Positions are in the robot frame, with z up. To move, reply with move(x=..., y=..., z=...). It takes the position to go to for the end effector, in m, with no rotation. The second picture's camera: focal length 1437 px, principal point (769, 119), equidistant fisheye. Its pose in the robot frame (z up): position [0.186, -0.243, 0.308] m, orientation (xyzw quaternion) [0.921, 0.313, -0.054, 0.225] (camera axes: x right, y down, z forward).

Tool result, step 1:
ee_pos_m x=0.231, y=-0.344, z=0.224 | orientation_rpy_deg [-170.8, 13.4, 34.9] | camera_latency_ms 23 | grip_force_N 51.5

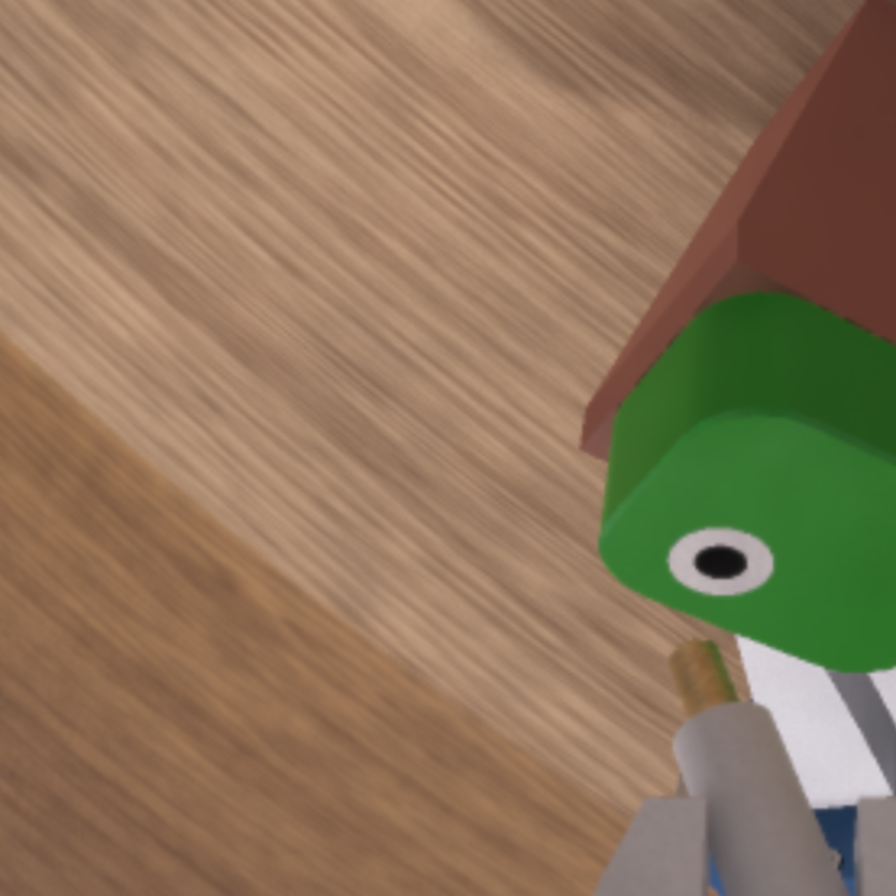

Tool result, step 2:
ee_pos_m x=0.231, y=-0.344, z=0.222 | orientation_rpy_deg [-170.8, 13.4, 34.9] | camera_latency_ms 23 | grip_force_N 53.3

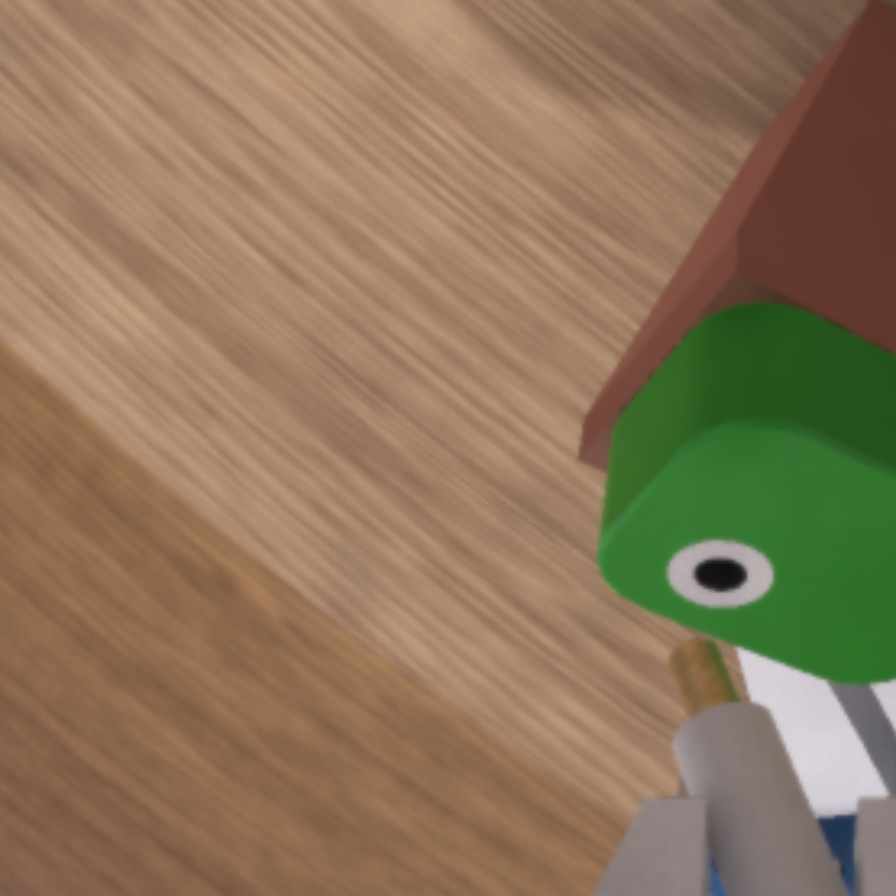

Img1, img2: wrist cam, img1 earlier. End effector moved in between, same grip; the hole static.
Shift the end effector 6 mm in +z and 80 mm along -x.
move(x=0.151, y=-0.344, z=0.228)

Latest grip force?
53.3 N

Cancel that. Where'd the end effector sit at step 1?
x=0.231, y=-0.344, z=0.224
